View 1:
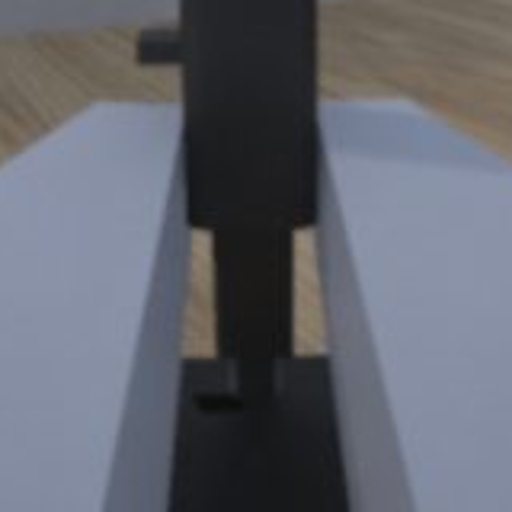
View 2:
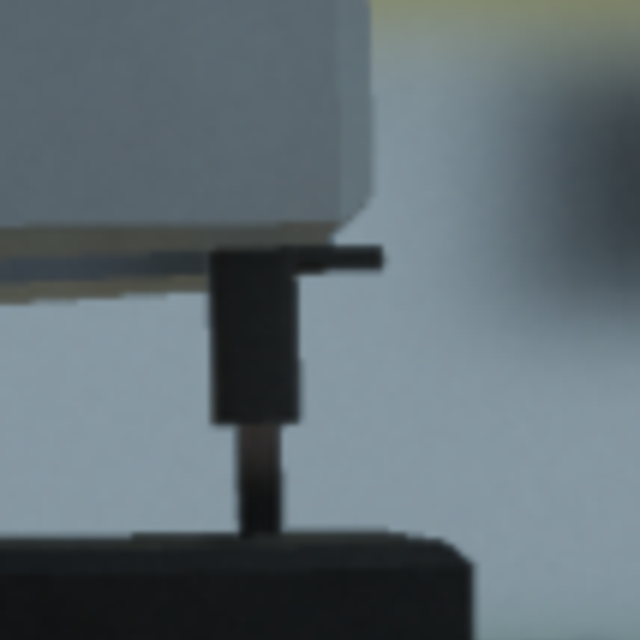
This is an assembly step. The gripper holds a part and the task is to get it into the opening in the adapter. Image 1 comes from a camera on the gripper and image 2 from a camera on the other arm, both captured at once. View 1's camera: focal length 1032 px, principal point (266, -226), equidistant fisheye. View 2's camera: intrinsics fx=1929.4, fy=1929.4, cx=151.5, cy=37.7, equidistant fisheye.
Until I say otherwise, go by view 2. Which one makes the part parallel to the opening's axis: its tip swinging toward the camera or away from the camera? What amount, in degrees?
0°
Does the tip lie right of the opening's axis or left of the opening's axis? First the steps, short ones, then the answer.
Tip at (259, 533), opening at (229, 535)
Gap along the axis ≈ 0.2 mm
Pushed straight in, it lands at (259, 537)
Its miss has a component of 30.1 px right
Scale that way ≈ 22.67 px/mm
Offset = 30.1 / 22.67 = 1.3 mm
Answer: right
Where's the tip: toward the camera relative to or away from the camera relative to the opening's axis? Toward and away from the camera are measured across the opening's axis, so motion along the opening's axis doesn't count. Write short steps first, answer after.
View 2: tip at (259, 533), opening at (229, 535)
View 1: tip at (255, 393), opening at (221, 403)
Let g be the gap along the axis, d the offset away from view 2's camera, and s the offset to the right in view 2
s ≈ 1.3 mm
In view 2 it looks 0.1 mm out along the axis: 1.0 g + 0.03 d = 0.1
In view 1 it looks 2.8 mm across the axis (right is positive): -1.0 d + 0.09 s = 2.8
Solving: g = 0.2 mm, d = -2.7 mm
Answer: toward
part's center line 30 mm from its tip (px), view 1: (249, 48)
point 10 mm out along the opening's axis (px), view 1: (217, 299)
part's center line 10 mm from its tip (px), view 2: (251, 306)
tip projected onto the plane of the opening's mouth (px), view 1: (255, 394)
